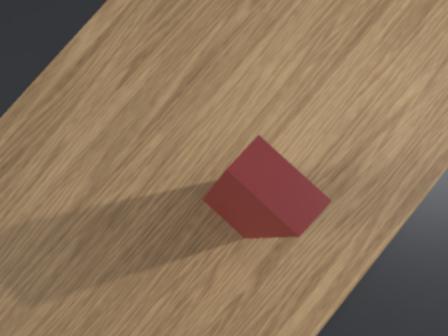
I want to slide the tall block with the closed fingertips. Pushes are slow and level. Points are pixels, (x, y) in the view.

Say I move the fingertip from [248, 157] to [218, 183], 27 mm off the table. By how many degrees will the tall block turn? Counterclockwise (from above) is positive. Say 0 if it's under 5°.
30
